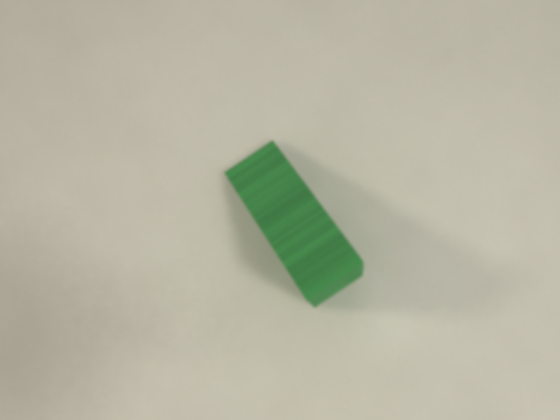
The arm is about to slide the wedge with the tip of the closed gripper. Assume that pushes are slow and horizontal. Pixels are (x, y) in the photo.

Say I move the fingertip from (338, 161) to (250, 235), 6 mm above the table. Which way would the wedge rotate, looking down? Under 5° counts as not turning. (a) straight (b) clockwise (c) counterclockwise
c
